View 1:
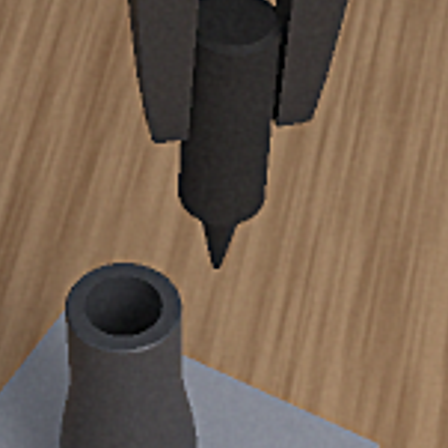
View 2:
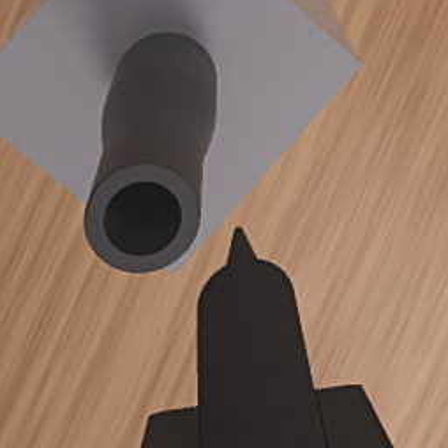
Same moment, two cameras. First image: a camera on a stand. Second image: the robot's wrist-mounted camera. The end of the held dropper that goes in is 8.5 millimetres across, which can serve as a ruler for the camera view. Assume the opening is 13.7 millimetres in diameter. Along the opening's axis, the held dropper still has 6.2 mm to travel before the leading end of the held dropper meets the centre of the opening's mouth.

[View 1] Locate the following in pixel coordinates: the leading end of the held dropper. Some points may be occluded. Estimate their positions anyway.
[216, 264]
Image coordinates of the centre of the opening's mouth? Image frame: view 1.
[123, 305]
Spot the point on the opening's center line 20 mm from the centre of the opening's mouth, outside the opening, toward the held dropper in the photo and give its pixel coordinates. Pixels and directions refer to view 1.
[120, 228]
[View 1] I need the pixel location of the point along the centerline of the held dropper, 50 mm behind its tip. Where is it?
[231, 49]
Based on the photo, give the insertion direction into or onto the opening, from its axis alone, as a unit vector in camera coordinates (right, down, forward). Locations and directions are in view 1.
[-0.03, 0.57, 0.82]
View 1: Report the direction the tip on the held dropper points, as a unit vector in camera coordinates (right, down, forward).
[-0.06, 0.57, 0.82]
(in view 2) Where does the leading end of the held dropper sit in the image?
[238, 231]
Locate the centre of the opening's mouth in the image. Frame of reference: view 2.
[142, 218]
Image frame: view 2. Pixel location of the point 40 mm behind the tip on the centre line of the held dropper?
[260, 441]
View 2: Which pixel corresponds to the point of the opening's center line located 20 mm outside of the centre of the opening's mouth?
[129, 298]
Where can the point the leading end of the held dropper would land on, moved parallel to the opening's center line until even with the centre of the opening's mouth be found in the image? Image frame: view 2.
[237, 210]
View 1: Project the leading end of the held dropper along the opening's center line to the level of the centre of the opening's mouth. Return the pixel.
[216, 288]
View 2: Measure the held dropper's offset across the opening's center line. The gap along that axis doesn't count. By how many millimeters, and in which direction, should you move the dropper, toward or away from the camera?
1.4 mm away from the camera
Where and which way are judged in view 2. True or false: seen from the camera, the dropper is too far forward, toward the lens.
True
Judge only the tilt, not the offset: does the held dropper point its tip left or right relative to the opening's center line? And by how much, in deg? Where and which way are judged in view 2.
left, 2°
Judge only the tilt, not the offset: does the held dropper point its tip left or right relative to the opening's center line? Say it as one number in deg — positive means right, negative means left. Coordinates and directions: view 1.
-2
